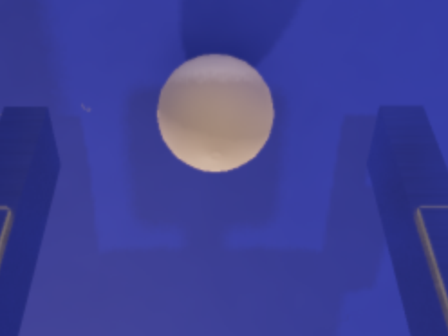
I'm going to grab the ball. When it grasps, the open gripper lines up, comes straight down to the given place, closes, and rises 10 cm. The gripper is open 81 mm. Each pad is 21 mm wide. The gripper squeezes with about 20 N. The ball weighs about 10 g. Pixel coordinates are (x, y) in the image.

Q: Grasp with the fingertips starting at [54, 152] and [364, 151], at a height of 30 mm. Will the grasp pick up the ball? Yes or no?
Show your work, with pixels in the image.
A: Way in: clear.
The fingers overlap it by 2 mm from their tips.
They meet a corner or a slope.
That's too steep for friction to hold.
Answer: No
